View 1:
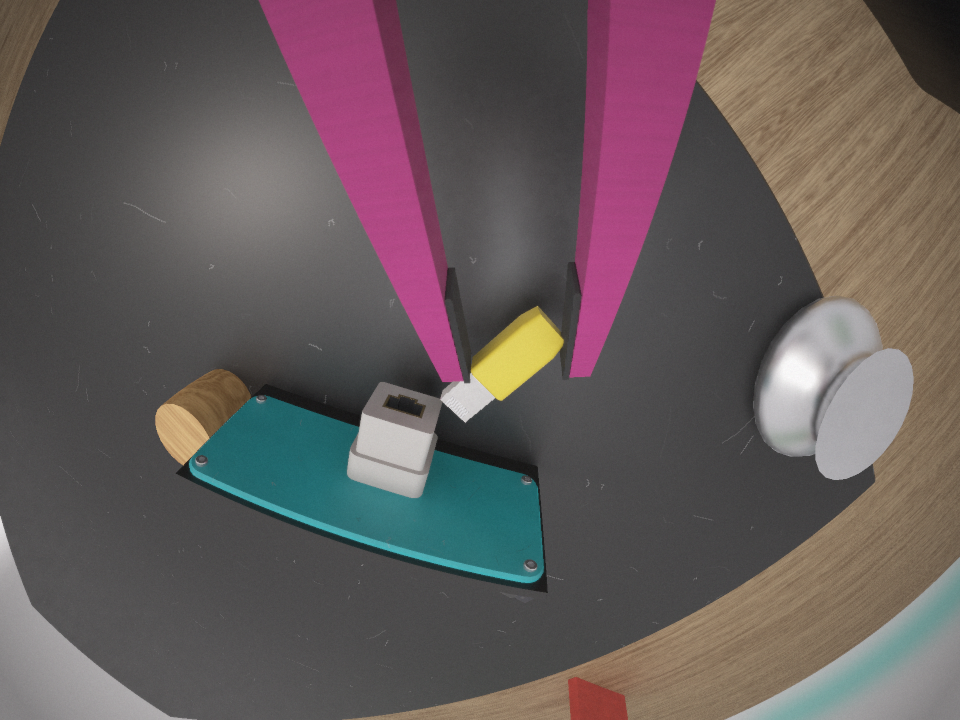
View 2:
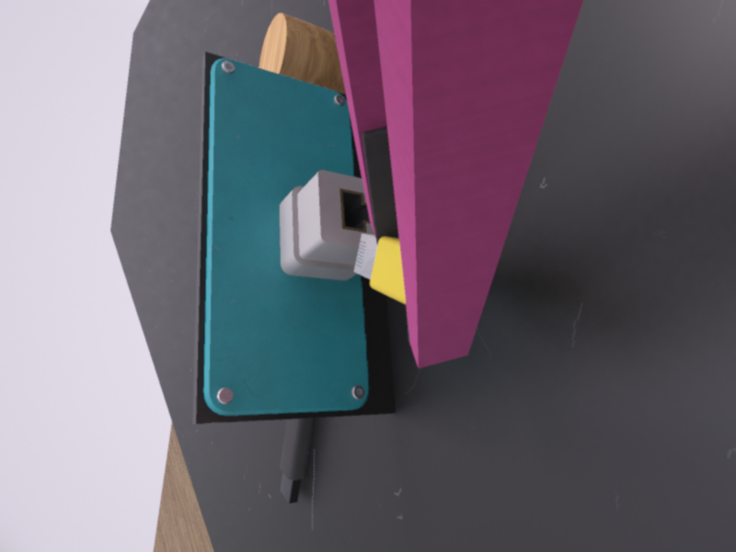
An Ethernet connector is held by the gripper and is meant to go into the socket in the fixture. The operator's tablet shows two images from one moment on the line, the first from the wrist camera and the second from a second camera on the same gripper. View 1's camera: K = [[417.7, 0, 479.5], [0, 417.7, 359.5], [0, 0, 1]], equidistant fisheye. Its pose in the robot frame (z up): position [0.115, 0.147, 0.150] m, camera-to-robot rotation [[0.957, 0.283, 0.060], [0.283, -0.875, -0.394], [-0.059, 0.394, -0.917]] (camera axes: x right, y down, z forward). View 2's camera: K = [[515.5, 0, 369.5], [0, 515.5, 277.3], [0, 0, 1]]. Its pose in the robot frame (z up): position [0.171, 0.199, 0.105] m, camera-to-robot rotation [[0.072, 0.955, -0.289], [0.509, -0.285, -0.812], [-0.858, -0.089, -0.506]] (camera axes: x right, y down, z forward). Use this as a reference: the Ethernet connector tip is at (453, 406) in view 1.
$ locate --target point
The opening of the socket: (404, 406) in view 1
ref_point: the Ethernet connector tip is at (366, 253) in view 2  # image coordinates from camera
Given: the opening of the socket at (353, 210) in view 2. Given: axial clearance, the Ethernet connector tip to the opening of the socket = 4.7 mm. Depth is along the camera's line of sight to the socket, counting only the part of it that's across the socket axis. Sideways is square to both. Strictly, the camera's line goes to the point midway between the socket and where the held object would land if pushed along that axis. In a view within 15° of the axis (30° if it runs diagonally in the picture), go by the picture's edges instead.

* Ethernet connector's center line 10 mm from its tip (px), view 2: (384, 260)
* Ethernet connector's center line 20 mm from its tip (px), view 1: (497, 369)
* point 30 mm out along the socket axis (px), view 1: (424, 325)
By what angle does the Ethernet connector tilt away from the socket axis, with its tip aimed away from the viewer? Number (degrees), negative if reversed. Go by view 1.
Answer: -1
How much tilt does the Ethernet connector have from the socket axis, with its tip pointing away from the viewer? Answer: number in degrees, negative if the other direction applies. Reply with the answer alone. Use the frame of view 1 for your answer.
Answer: -1
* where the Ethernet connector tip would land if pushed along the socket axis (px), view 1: (449, 417)
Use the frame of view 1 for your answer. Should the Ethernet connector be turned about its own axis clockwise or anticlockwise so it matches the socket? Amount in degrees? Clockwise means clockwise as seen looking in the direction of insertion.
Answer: 0°
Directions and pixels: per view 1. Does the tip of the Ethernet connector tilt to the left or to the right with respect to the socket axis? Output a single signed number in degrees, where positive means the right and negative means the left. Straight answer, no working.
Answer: -30
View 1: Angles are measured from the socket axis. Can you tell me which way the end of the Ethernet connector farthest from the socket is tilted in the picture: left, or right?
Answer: Right
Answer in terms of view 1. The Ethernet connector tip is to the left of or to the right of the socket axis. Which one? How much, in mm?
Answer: right, 15.9 mm
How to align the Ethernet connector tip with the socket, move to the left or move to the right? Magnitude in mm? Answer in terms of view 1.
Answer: left, 15.9 mm
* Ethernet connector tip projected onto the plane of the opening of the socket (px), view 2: (359, 258)
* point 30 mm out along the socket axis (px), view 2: (407, 166)
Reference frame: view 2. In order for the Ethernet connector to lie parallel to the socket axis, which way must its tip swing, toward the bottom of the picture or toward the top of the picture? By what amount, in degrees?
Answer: down, 24°
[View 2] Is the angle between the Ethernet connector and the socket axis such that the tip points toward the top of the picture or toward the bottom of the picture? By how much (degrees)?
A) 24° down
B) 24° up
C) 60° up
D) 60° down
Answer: B
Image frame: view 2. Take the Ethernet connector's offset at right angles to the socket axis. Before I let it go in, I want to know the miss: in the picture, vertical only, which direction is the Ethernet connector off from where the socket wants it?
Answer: Down
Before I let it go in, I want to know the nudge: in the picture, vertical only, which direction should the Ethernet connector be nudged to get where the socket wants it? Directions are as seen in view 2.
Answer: Up
